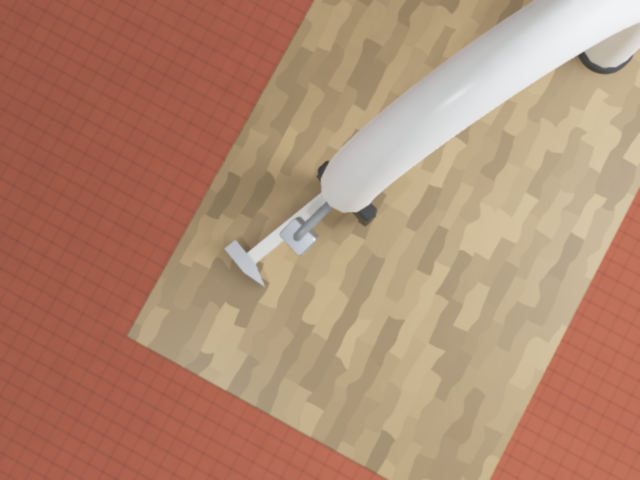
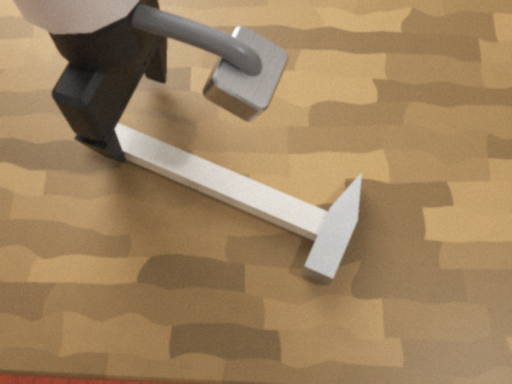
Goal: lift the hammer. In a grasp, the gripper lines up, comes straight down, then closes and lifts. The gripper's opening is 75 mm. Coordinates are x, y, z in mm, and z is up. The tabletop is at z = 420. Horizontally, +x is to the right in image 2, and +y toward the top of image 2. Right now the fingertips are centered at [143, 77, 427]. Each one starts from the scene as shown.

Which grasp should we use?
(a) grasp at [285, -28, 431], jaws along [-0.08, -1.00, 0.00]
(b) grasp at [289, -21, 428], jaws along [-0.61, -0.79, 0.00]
(a)
